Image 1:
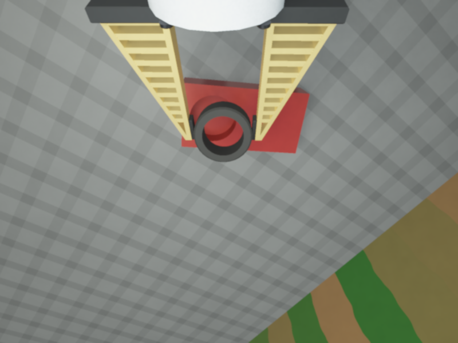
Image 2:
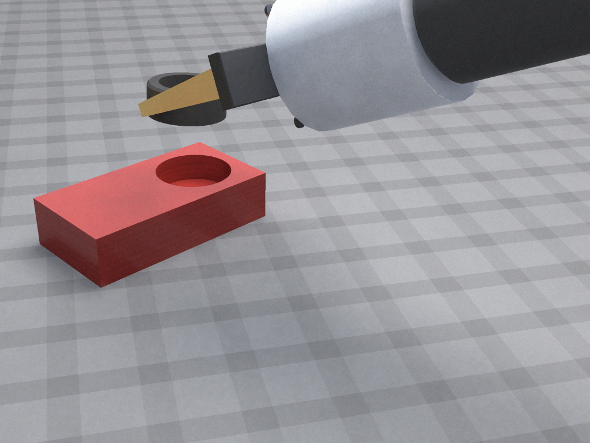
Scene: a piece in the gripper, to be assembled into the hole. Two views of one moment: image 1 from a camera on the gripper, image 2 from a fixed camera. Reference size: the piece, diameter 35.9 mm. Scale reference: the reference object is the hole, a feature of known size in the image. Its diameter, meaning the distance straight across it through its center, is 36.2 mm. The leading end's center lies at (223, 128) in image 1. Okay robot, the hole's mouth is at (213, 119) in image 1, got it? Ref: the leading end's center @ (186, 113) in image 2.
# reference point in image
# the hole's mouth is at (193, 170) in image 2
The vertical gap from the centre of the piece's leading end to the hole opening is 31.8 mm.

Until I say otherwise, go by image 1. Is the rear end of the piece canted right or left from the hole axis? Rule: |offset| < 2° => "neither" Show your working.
Leading end at (223, 128)
10 mm back along its center line: (223, 134)
If it were straight, that would be at (224, 134)
The difference has a component of 1.4 px left
At about 1.61 px/mm, that's 1.4 / 1.61 = 0.9 mm
Its rear end leans asin(0.9 / 10) = 5° that way, so its leading end points right
Final answer: left

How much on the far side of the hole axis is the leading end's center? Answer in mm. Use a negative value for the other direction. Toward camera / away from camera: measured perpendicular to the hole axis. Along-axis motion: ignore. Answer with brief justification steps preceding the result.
Image 1: leading end at (223, 128), hole at (213, 119)
Image 2: leading end at (186, 113), hole at (193, 170)
Let g be the gap along the axis, d the offset away from image 1's camera, and s the offset to the right in image 1
s ≈ 6.8 mm
In image 1 it looks 6.2 mm out along the axis: 0.31 g + 0.95 d - 0.05 s = 6.2
In image 2 it looks 25.7 mm out along the axis: 0.9 g + 0.29 d - 0.31 s = 25.7
Solving: g = 32.0 mm, d = -3.6 mm
Final answer: -3.6

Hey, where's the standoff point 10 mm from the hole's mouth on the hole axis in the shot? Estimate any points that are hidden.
(213, 123)

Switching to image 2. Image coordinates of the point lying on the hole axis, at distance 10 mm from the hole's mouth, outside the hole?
(192, 151)

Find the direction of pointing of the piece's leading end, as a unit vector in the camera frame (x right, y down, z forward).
[-0.08, 0.90, 0.42]

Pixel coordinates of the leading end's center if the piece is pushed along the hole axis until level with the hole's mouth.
(189, 176)

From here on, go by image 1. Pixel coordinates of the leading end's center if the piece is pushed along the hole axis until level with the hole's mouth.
(221, 114)
